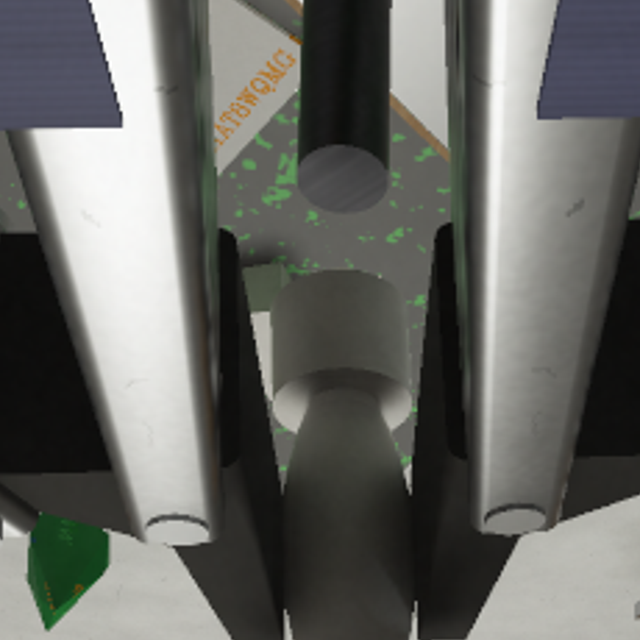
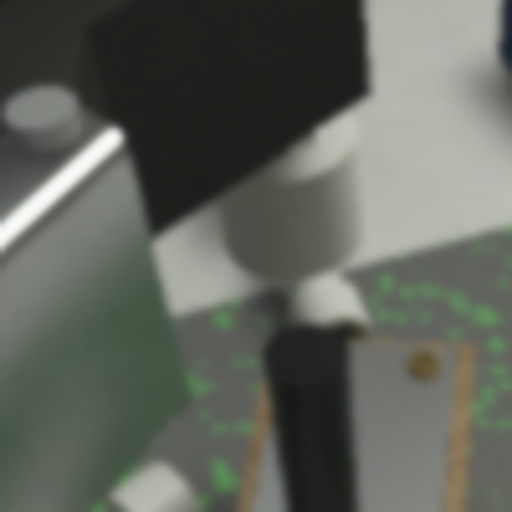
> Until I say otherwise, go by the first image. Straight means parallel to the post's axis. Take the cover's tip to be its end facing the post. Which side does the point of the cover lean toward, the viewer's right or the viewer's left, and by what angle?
The viewer's left, 3°
